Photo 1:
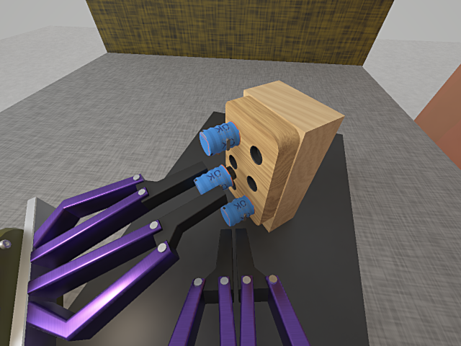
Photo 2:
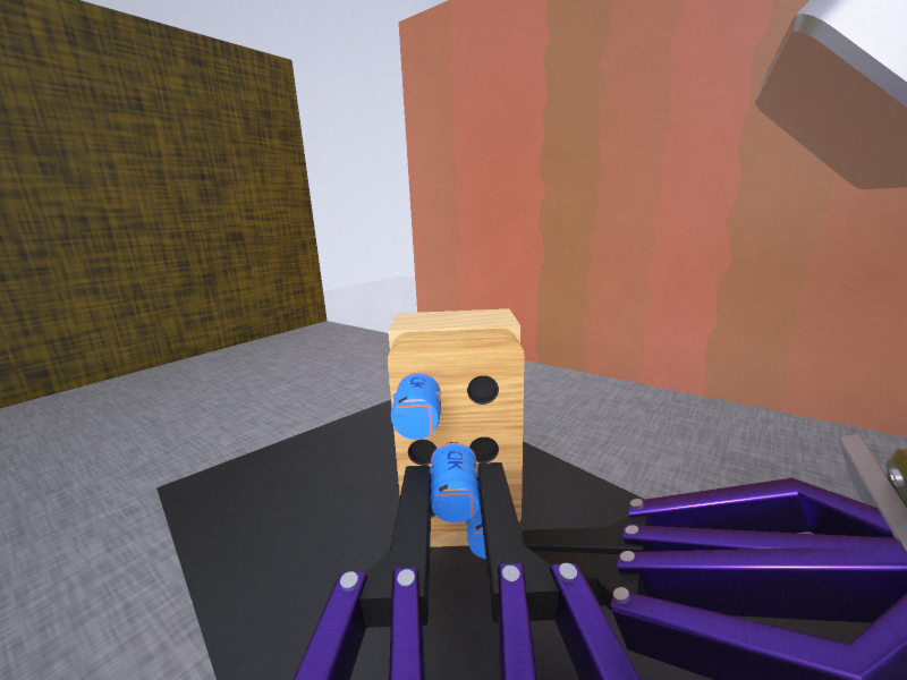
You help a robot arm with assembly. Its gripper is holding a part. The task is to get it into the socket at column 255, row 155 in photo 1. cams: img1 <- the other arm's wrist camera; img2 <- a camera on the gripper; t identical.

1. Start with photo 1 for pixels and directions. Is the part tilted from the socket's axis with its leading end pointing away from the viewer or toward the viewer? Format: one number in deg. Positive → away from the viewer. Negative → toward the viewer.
-6

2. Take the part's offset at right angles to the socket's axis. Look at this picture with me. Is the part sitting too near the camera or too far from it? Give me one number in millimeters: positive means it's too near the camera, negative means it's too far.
-26.5 mm

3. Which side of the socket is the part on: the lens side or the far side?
the far side

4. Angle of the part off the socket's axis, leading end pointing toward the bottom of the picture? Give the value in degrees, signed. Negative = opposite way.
-5

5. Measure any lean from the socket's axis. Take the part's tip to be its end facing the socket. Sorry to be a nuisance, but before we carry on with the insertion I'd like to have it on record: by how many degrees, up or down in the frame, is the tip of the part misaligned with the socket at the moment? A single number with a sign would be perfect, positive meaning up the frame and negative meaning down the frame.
+5°
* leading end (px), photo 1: (232, 172)
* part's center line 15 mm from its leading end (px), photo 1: (215, 181)
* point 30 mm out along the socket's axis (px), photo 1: (213, 173)
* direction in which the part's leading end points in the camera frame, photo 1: [0.85, -0.47, 0.25]
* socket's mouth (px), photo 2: (482, 390)
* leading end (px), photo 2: (453, 451)
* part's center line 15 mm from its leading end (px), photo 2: (454, 478)
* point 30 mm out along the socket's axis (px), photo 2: (490, 426)
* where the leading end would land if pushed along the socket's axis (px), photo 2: (452, 441)
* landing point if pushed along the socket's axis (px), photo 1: (242, 167)

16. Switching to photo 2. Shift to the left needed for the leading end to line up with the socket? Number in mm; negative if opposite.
-15.0

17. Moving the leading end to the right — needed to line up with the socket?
yes
